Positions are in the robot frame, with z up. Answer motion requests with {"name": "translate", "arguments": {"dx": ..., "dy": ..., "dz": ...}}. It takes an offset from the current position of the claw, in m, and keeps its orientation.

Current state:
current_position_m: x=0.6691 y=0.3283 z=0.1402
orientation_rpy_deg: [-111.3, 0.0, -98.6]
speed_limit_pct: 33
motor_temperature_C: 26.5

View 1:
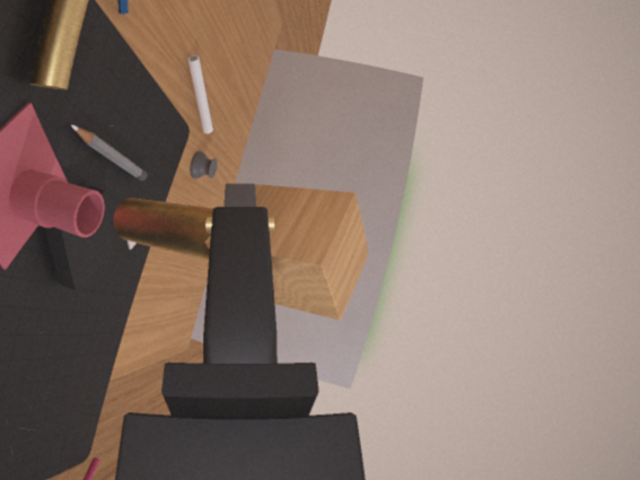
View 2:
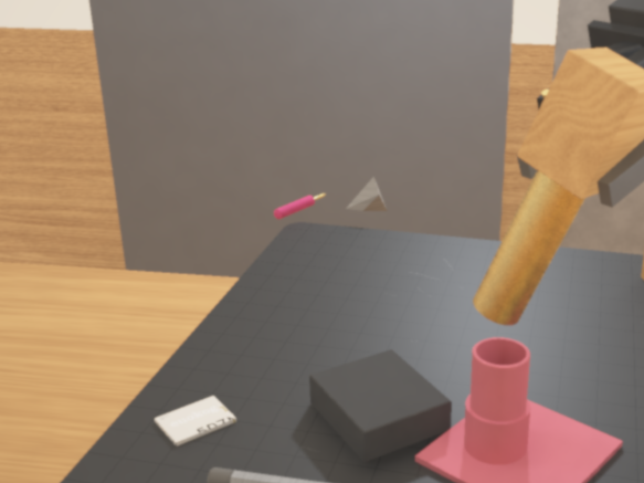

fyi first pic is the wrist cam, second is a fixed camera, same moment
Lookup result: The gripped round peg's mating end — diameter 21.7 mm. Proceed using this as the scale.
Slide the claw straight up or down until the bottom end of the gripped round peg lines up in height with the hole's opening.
{"name": "translate", "arguments": {"dx": 0.0000, "dy": 0.0000, "dz": -0.0233}}
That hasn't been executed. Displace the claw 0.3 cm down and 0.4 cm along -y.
{"name": "translate", "arguments": {"dx": 0.0000, "dy": -0.0040, "dz": -0.0030}}
